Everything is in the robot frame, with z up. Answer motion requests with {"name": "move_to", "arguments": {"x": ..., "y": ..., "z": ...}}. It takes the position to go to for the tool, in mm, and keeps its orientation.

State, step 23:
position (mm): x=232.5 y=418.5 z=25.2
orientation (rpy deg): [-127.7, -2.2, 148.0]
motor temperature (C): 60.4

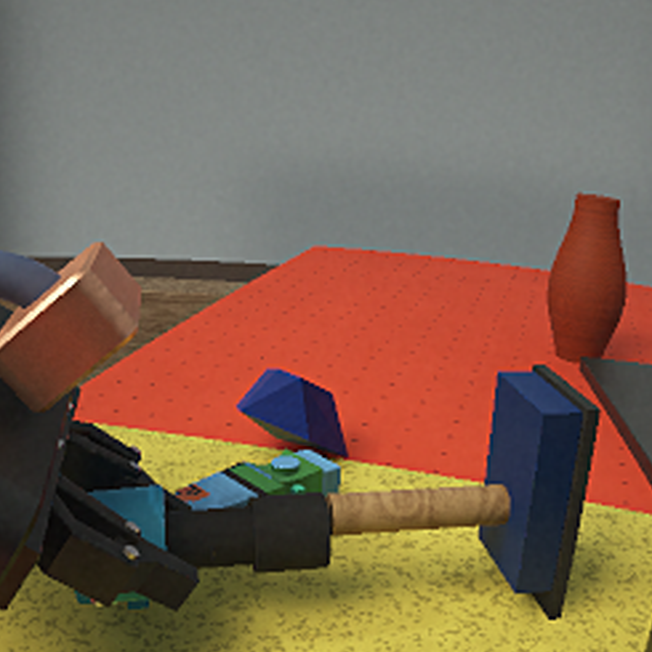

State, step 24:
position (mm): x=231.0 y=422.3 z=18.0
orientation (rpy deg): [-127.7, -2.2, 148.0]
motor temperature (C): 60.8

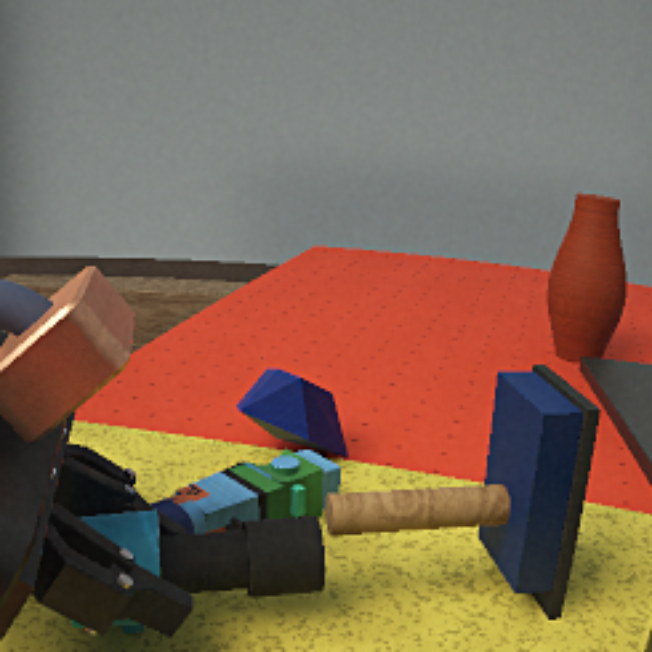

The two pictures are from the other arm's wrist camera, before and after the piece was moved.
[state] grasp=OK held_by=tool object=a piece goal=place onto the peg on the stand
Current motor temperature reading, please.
60.8 C

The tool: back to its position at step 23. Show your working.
Now at x=231.0 y=422.3 z=18.0
Move by x=1.5 y=-3.8 z=7.2
x: 231.0 + 1.5 = 232.5
y: 422.3 - 3.8 = 418.5
z: 18.0 + 7.2 = 25.2
=> {"name": "move_to", "arguments": {"x": 232.5, "y": 418.5, "z": 25.2}}
